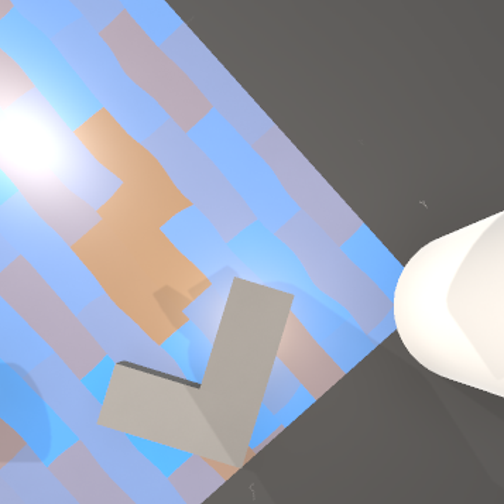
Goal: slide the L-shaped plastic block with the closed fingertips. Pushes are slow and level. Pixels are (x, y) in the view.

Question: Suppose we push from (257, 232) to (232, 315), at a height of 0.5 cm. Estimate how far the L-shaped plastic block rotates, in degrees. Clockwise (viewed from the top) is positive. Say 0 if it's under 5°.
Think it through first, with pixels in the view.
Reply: In the view, it goes mostly down.
The center of mass is at (210, 381).
The push's line passes through the center of mass.
Pushing down, through the center of mass, slides it with almost no turn.
Answer: 0
